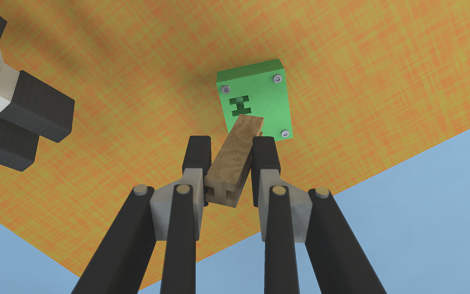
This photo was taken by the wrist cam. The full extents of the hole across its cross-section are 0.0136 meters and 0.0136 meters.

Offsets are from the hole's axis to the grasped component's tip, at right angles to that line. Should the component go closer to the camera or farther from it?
Farther
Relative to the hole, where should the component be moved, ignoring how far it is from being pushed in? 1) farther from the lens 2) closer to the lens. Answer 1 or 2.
1
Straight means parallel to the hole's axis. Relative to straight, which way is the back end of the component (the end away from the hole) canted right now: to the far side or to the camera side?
Far side
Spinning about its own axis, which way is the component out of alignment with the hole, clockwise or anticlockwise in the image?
It's out clockwise.
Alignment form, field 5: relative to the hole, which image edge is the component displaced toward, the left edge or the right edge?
Right edge
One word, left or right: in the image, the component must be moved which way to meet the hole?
left
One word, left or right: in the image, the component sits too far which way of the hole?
right
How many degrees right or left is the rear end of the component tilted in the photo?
18° left.
